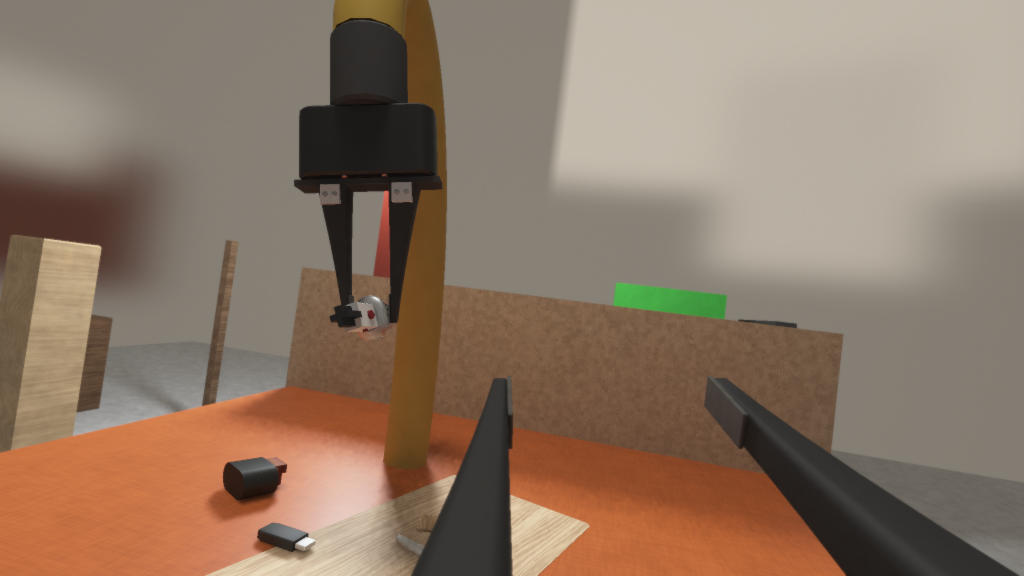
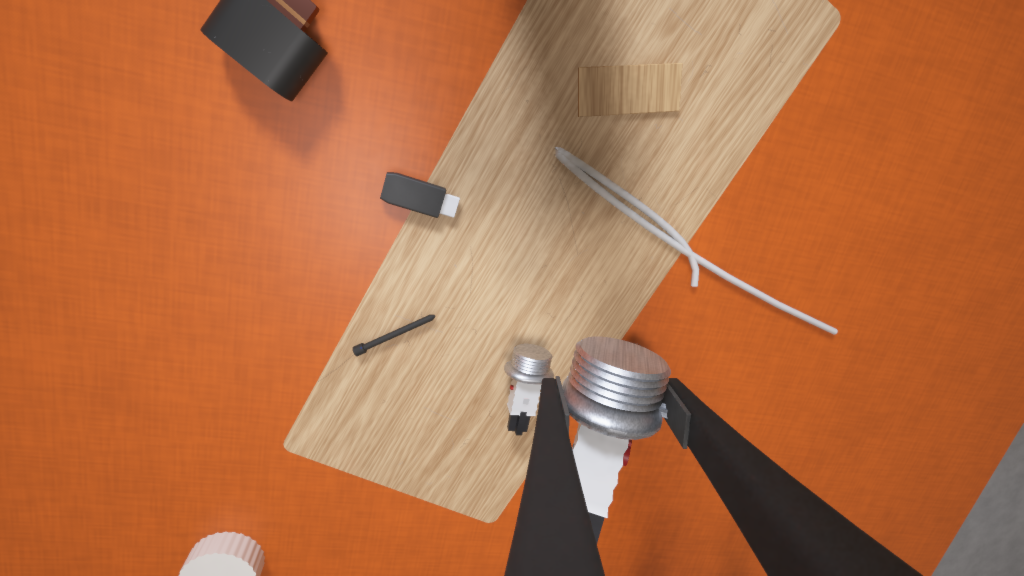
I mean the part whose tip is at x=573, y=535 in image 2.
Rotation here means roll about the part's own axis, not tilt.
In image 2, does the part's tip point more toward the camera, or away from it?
away
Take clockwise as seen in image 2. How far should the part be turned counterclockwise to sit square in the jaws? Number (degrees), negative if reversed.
+15
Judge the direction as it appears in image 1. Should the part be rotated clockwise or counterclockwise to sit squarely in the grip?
clockwise
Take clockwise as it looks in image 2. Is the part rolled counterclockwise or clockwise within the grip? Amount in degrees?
15° clockwise
